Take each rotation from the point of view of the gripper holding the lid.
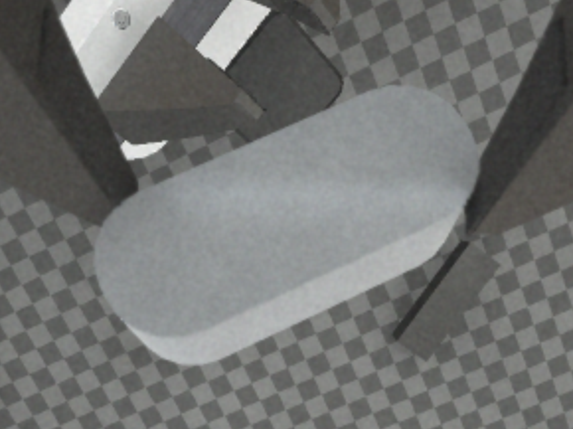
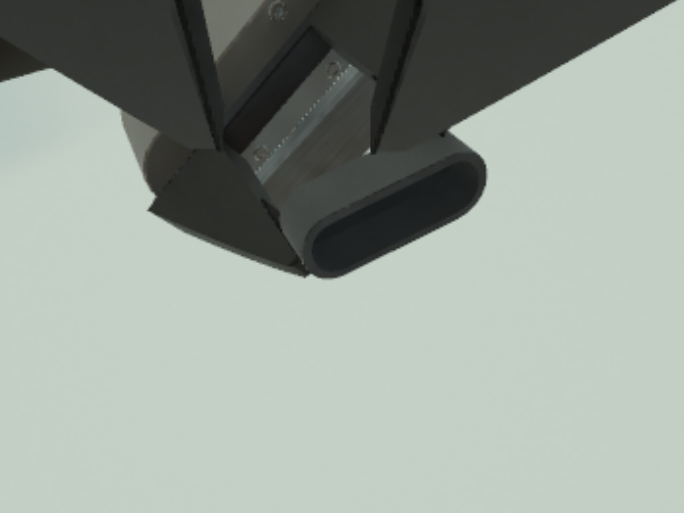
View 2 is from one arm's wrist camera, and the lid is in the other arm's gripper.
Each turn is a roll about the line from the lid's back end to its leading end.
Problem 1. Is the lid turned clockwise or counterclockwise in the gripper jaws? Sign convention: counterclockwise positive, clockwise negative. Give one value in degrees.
26.9
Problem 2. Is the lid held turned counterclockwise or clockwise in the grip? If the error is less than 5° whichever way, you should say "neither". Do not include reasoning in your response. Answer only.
Counterclockwise
